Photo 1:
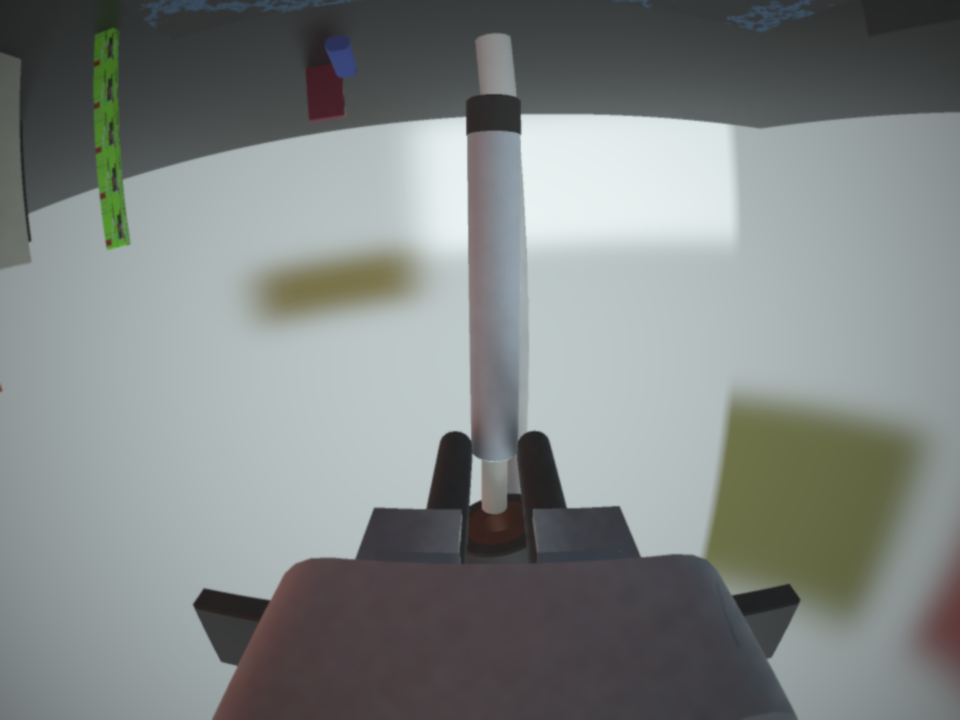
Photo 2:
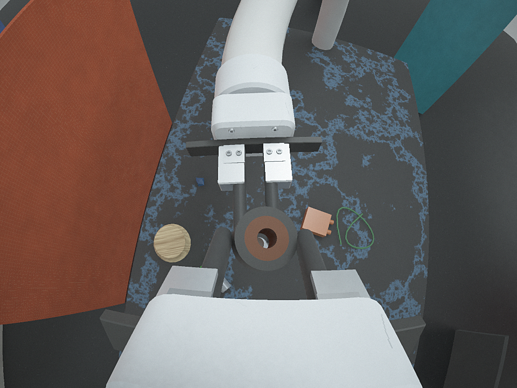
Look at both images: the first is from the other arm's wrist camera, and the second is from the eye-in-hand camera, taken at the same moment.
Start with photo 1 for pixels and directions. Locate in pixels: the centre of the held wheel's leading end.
[499, 521]
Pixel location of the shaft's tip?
[494, 506]
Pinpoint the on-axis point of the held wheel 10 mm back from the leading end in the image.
[504, 542]
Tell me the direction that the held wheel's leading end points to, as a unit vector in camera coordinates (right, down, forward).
[-0.22, -0.93, -0.29]
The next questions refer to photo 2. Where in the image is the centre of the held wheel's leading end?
[260, 242]
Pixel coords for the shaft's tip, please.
[257, 243]
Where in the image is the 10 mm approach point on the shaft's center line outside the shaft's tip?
[257, 241]
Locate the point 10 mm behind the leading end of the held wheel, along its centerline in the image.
[263, 240]
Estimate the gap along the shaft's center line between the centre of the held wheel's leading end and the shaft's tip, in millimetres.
6.5
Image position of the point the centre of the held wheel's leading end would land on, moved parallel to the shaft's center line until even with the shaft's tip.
[260, 243]
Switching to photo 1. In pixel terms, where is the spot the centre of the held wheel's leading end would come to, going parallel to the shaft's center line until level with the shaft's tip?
[499, 506]
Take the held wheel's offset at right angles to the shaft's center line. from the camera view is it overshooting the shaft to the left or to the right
to the right
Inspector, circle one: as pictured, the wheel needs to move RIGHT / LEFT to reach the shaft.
Left
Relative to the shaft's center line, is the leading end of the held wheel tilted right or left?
Left
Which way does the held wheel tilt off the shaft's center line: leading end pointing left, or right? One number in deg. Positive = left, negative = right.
12
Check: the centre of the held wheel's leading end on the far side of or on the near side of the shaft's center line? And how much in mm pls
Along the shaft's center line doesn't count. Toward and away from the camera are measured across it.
0.0 mm
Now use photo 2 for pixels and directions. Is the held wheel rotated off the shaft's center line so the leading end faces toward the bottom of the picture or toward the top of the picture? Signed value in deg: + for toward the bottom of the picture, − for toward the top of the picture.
1
